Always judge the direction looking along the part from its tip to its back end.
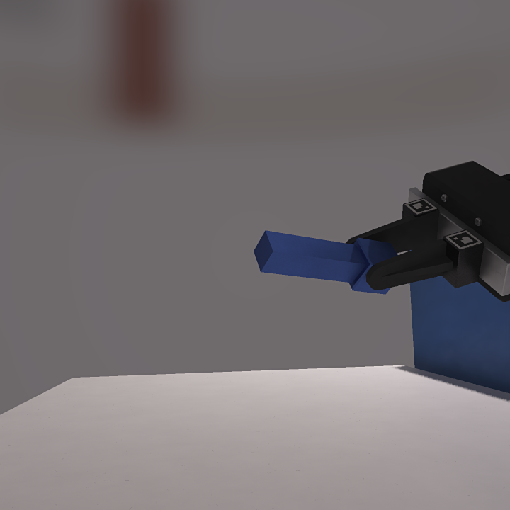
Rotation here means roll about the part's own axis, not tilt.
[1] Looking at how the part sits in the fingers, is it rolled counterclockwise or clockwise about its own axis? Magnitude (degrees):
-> Clockwise, 14°
